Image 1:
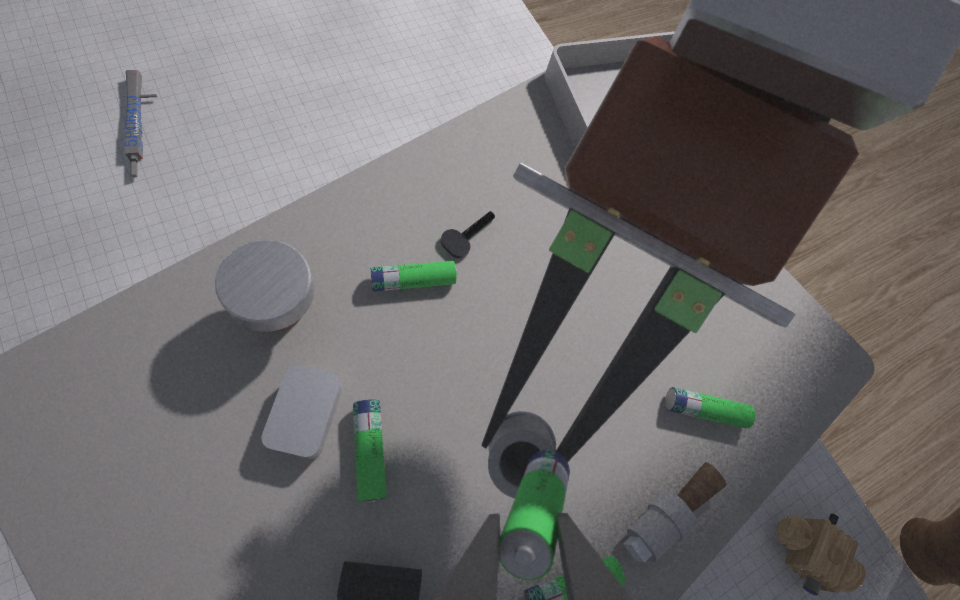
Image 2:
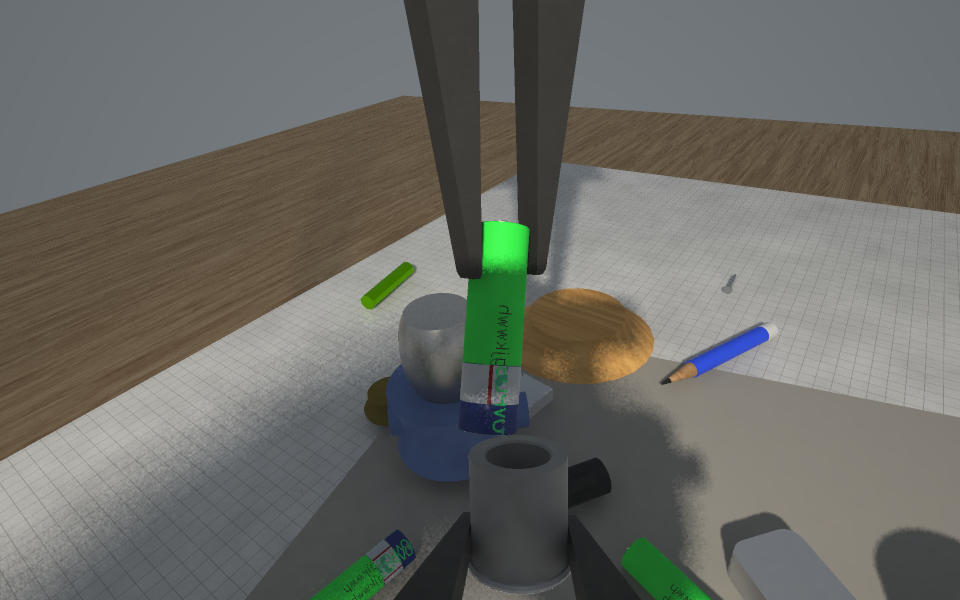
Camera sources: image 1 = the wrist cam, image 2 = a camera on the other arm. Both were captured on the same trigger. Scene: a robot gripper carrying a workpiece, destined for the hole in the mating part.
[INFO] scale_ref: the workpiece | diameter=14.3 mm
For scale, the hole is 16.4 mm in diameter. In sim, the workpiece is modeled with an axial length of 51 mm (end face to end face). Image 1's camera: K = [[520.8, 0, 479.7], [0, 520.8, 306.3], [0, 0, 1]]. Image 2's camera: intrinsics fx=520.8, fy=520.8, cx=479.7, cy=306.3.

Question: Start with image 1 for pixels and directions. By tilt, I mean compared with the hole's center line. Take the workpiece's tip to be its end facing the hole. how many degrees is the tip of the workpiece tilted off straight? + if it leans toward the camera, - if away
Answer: +7°

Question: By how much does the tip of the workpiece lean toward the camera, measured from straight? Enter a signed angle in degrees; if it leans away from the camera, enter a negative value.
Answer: 7°

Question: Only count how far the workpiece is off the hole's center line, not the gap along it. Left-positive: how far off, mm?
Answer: -9.0 mm

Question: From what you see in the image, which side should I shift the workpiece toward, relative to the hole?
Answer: The left

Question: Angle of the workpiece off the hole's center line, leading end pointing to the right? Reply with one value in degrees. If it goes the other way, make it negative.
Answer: +11
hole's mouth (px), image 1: (522, 464)
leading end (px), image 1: (548, 469)
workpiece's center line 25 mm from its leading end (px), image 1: (538, 505)
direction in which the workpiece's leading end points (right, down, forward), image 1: [0.25, -0.12, 0.96]
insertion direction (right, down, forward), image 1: [0.08, 0.02, 1.00]
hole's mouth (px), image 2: (517, 453)
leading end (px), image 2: (487, 430)
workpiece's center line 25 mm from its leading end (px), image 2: (494, 327)
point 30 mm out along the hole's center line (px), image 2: (516, 337)
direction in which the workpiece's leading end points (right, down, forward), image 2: [-0.07, 1.00, -0.07]
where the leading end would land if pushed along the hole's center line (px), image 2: (488, 462)
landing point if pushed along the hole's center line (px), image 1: (547, 462)

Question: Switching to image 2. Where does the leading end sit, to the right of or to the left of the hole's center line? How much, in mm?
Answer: 7.4 mm left

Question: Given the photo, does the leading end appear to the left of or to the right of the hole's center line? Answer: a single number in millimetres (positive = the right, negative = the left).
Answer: -7.4
